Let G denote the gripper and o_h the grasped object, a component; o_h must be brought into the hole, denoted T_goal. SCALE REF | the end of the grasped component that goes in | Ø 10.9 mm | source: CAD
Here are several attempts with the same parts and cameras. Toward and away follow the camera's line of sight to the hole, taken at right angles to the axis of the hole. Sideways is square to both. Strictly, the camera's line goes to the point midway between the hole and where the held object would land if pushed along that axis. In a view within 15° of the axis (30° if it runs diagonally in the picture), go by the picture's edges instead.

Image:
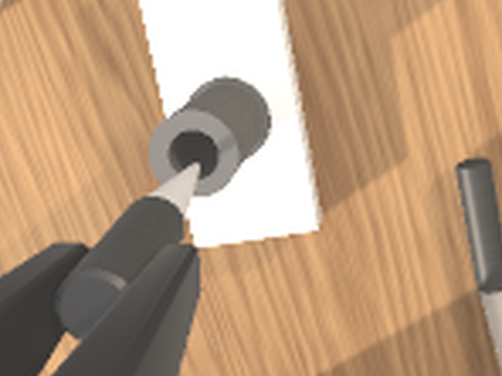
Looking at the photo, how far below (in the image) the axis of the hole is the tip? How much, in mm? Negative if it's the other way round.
+3.0
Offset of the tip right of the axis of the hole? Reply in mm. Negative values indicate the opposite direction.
+0.4
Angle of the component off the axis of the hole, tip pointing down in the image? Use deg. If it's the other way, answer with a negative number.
0

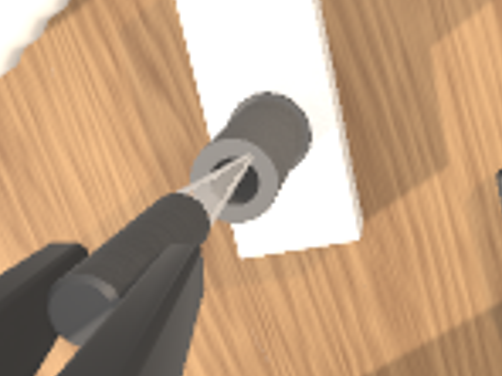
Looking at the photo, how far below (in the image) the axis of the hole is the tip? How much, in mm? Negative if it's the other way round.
-6.8
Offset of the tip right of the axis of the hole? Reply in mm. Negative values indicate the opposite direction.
+4.3
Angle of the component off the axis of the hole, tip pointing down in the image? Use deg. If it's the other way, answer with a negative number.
+1

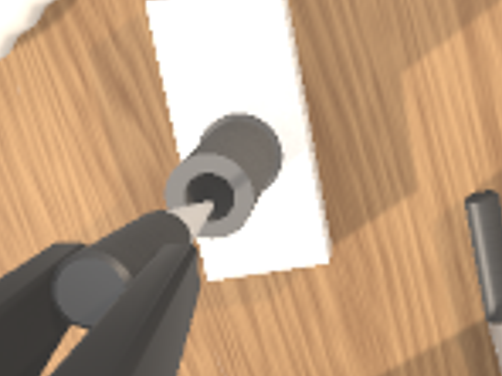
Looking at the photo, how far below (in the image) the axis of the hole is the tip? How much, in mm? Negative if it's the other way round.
+2.0
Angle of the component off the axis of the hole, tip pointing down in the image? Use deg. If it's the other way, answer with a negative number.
+7

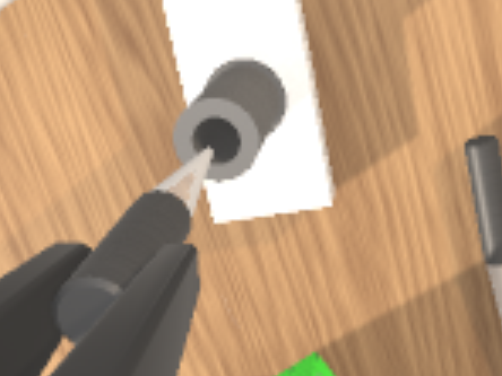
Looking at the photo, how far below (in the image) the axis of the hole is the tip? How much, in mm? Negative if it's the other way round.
0.0
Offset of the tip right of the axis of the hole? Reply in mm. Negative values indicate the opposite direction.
0.0
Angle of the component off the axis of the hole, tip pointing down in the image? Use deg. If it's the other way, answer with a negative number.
0

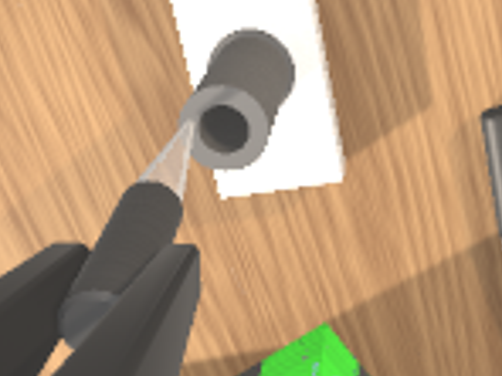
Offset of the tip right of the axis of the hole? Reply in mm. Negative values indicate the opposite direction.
-7.8
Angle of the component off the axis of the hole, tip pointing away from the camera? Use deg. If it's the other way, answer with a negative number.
+1

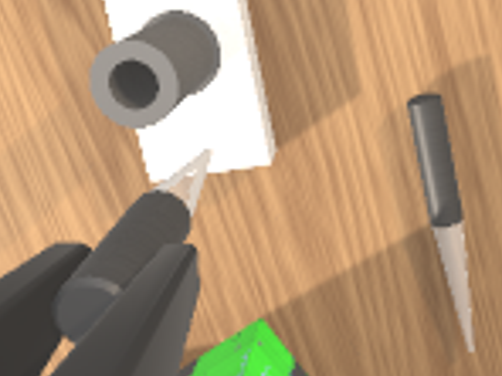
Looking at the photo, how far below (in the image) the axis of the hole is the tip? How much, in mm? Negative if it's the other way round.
+14.9
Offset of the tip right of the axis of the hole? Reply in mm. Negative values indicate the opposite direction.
+19.8
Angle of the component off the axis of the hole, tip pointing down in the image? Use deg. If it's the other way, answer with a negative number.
0

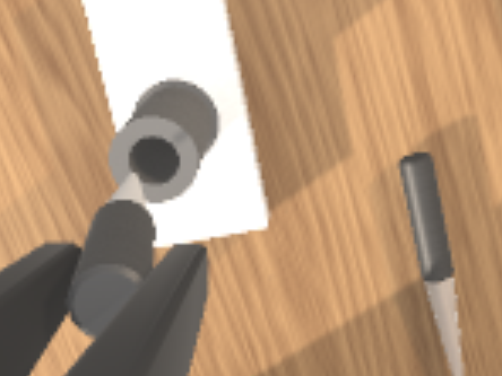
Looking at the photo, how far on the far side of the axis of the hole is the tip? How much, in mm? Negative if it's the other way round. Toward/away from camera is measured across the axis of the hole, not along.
+4.8
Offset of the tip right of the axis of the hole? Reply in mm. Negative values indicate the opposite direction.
-2.3
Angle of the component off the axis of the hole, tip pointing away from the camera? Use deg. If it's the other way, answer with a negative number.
+6

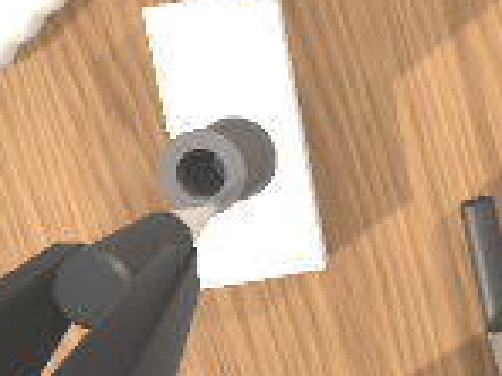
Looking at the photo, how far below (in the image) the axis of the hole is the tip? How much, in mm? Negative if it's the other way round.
+8.8
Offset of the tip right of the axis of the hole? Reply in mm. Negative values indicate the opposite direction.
+2.7
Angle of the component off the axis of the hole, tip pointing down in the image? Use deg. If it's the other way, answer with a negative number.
0
